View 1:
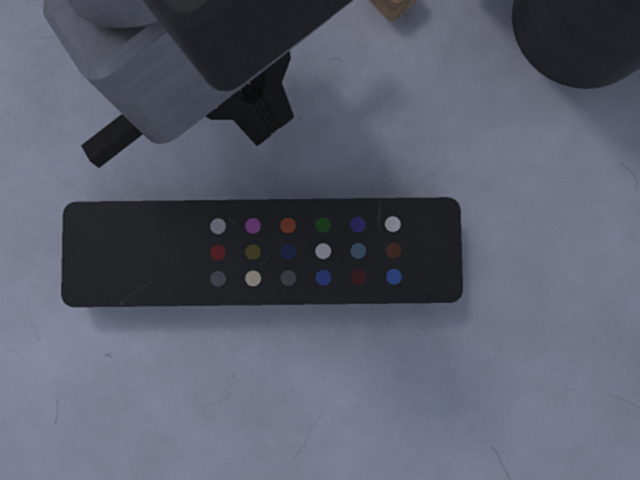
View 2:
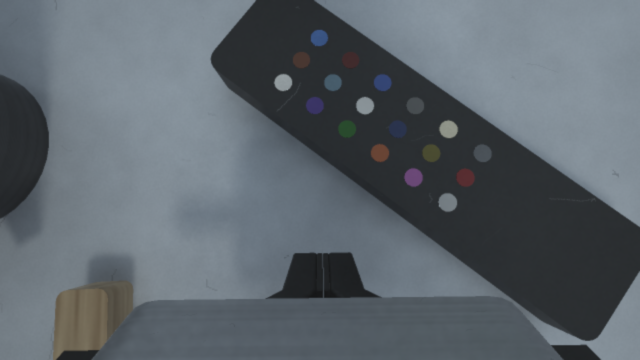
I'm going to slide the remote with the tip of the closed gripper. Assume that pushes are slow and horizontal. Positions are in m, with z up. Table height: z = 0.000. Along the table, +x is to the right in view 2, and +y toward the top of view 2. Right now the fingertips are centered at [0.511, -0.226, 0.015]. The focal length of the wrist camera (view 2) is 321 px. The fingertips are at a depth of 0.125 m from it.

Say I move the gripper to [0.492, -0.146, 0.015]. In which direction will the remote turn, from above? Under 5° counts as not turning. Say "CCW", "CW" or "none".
CW

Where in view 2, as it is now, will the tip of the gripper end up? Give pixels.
[279, 72]

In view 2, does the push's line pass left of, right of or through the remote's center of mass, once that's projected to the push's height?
Left of it
